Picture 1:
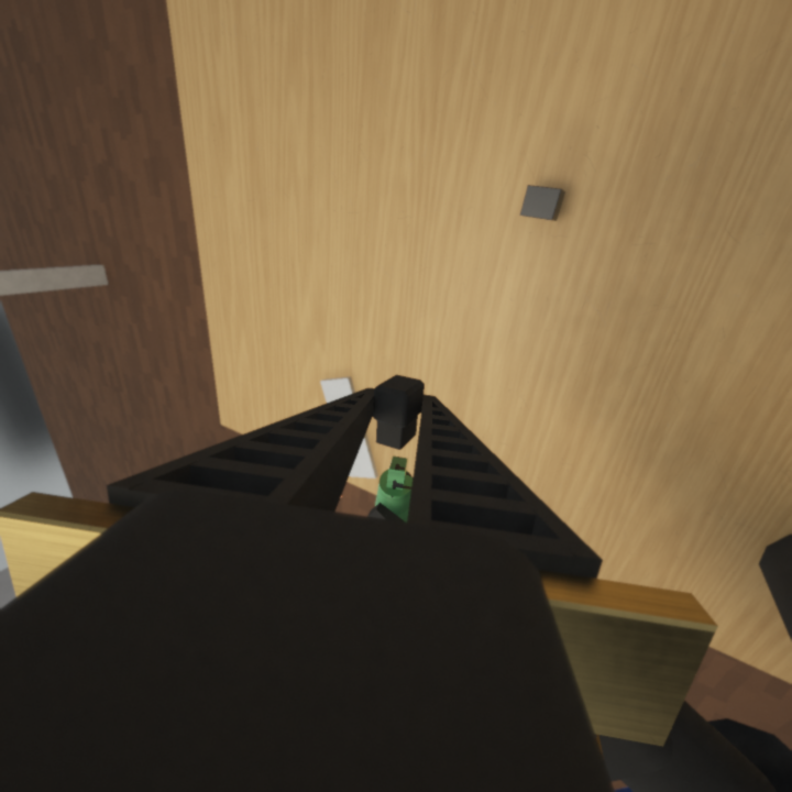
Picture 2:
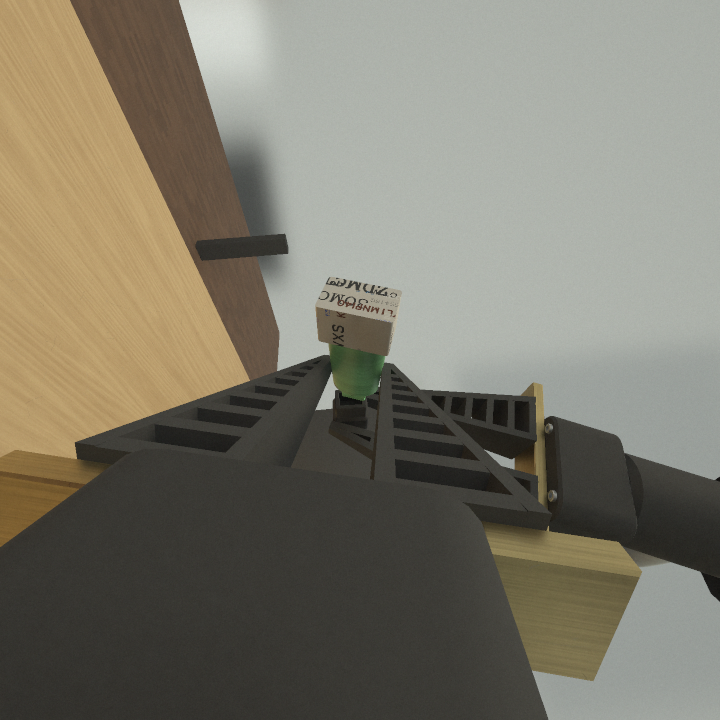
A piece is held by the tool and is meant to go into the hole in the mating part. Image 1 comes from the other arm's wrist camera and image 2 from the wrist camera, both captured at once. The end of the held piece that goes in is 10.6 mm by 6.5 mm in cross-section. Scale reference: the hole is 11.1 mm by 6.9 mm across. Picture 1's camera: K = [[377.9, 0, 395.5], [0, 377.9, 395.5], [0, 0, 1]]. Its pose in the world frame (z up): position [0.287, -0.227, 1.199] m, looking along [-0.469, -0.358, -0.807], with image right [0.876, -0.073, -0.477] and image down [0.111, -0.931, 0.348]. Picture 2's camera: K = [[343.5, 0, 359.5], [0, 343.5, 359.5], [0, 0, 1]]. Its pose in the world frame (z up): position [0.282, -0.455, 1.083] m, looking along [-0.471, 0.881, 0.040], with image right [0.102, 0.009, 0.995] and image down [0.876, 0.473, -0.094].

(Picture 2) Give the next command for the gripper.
Tilt the piece's rear end 2.9° toward the camera, pivoting on its tip. Roll it 18.9° counterclockwise, as seen from its rear end. Move the piece 2 mm left and 2 mm away from the camera. Then push it straight in.
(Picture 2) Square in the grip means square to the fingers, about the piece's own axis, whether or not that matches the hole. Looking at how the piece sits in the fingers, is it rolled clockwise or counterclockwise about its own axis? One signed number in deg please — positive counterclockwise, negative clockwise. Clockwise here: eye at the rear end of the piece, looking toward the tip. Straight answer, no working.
-6.9
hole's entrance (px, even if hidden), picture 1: (396, 439)
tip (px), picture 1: (398, 463)
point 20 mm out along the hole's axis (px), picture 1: (393, 481)
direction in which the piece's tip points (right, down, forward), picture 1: [0.11, -0.92, -0.38]
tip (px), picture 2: (355, 393)
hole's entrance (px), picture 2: (350, 398)
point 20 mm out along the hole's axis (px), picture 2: (350, 376)
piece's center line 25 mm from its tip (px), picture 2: (356, 359)
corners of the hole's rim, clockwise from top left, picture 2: (339, 392), (361, 391), (362, 404), (339, 405)
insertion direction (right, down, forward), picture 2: [-0.03, 0.58, 0.81]
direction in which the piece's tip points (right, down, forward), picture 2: [-0.04, 0.62, 0.78]
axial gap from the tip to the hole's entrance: 9 mm
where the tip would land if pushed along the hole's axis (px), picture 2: (354, 402)
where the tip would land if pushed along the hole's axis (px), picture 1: (400, 442)
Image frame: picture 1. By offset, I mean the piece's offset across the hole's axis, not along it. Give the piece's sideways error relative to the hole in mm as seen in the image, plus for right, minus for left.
+2 mm
